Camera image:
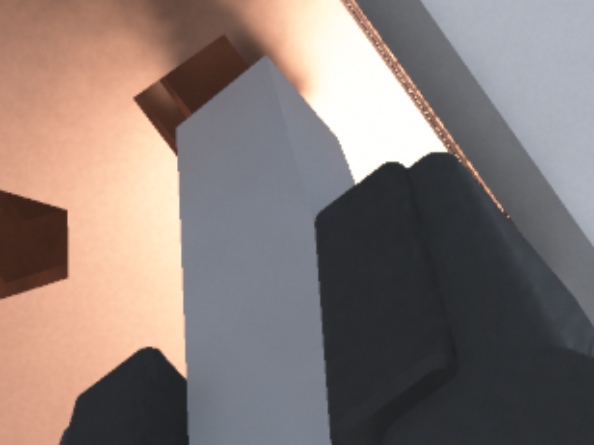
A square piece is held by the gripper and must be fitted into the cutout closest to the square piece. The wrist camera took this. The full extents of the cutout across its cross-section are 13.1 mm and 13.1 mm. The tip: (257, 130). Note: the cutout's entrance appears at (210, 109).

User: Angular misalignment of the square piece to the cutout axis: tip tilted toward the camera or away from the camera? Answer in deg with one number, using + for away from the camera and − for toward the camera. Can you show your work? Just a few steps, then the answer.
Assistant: Tip at (257, 130)
50 mm back along its center line: (312, 384)
If it were straight, that would be at (292, 361)
The difference has a component of 25.2 px away from the camera
At about 13.01 px/mm, that's 25.2 / 13.01 = 1.9 mm
Its back end leans asin(1.9 / 50) = 2° that way, so its tip points toward the camera
Answer: -2
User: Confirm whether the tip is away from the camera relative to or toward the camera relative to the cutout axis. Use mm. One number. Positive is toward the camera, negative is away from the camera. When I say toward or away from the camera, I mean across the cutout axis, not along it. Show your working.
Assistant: Tip at (257, 130), cutout at (210, 109)
Gap along the axis ≈ 7.1 mm
Pushed straight in, it lands at (254, 110)
Its miss has a component of 4.7 px away from the camera
Scale that way ≈ 8.21 px/mm
Offset = 4.7 / 8.21 = 0.6 mm
Answer: -0.6
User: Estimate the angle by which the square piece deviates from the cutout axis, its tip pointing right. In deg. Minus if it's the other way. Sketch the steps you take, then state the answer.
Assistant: Tip at (257, 130)
50 mm back along its center line: (312, 384)
If it were straight, that would be at (292, 361)
The difference has a component of 18.1 px right
At about 13.91 px/mm, that's 18.1 / 13.91 = 1.3 mm
Its back end leans asin(1.3 / 50) = 1° that way, so its tip points left
Answer: -1
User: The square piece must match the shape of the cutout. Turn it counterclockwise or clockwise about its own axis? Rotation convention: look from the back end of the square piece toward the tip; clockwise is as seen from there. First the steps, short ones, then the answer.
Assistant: Across its tip, its midline runs from (219, 161) to (295, 98)
Matched to the cutout, that would run from (216, 158) to (297, 101)
So it's rolled about 4° counterclockwise
Answer: Clockwise
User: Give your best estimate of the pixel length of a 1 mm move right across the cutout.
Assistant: 8.5
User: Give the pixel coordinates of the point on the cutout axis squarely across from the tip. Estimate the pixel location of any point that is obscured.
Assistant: (211, 130)
